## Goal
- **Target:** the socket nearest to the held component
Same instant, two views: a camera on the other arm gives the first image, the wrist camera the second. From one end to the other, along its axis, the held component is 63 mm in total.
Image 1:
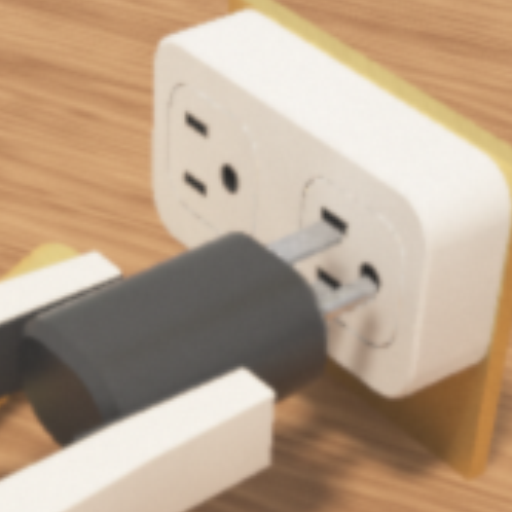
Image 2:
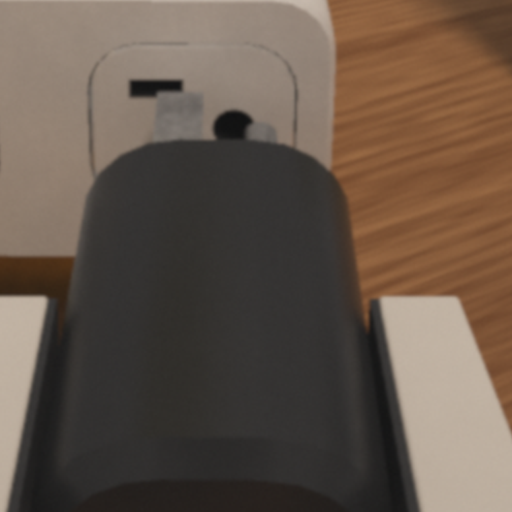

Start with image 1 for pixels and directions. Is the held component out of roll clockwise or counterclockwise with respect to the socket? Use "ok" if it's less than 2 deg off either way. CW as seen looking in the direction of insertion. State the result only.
ok
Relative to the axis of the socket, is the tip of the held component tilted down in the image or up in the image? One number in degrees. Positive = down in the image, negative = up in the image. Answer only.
-2
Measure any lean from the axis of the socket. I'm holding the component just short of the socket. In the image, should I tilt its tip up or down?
Down
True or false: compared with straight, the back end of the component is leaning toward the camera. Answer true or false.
false
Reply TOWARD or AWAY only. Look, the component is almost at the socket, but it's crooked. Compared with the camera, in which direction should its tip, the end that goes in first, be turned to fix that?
AWAY
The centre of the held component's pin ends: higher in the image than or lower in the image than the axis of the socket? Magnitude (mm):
Lower, 2 mm
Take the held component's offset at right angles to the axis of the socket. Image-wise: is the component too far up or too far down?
Too far down
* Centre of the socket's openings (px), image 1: (348, 263)
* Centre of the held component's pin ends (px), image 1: (349, 273)
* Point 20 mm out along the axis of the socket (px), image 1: (264, 299)
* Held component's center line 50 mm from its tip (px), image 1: (126, 376)
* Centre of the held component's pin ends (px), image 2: (218, 133)
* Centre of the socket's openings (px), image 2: (192, 128)
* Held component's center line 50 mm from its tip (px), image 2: (213, 437)
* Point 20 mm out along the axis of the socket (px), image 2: (189, 216)
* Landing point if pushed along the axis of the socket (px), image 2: (217, 122)
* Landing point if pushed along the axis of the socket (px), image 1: (361, 268)
